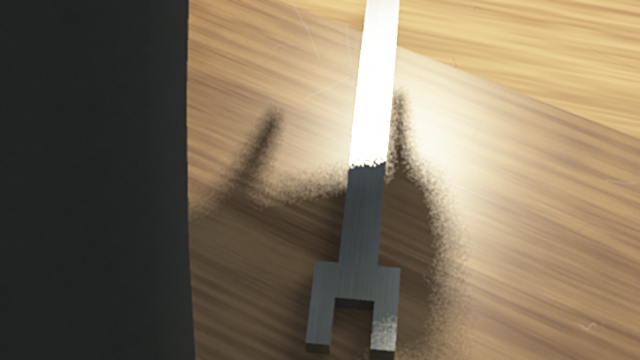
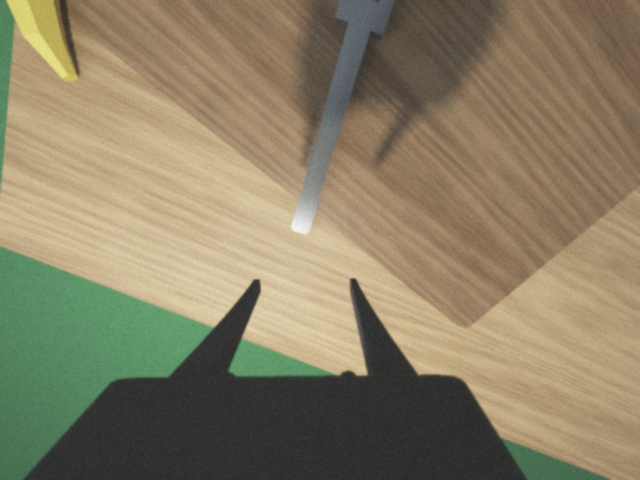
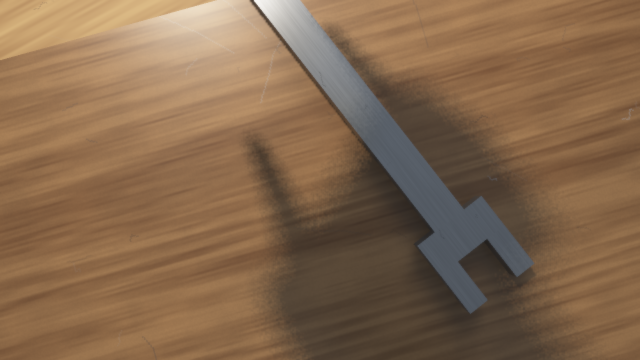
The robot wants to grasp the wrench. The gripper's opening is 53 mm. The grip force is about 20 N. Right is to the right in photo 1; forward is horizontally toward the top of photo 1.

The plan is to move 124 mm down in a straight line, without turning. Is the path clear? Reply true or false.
false
